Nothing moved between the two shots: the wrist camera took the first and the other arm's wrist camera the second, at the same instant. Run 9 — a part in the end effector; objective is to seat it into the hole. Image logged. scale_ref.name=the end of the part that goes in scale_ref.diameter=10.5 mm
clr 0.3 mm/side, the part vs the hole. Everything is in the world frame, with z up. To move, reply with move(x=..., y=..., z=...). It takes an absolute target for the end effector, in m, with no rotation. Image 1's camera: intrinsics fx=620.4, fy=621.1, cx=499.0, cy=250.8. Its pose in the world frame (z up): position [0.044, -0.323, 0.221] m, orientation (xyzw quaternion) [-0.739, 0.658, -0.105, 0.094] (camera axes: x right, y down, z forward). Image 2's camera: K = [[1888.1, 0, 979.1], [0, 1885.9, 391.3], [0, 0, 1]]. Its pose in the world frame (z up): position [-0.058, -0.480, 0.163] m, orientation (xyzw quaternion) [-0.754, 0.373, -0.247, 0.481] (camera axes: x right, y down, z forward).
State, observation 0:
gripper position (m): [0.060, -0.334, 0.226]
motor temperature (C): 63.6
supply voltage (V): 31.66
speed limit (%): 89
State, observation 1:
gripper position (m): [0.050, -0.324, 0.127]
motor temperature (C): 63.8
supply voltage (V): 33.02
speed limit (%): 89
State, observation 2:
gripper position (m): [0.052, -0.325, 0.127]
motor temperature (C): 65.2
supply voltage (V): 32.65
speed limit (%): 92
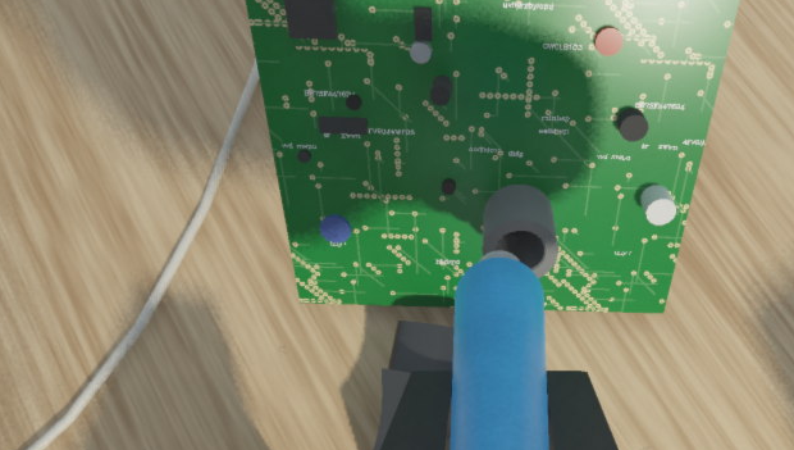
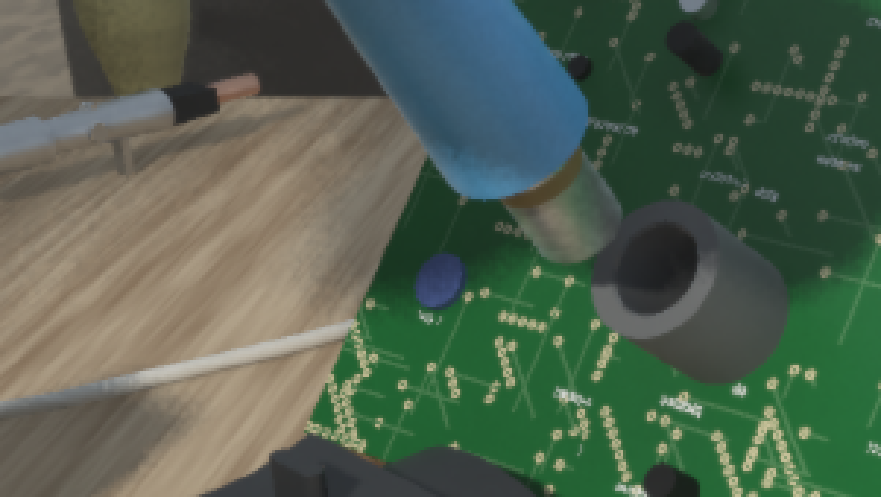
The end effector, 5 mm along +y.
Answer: move(x=0.052, y=-0.320, z=0.127)

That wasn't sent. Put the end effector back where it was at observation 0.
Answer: move(x=0.060, y=-0.334, z=0.226)

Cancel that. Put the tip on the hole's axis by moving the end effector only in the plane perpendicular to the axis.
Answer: move(x=0.052, y=-0.330, z=0.127)
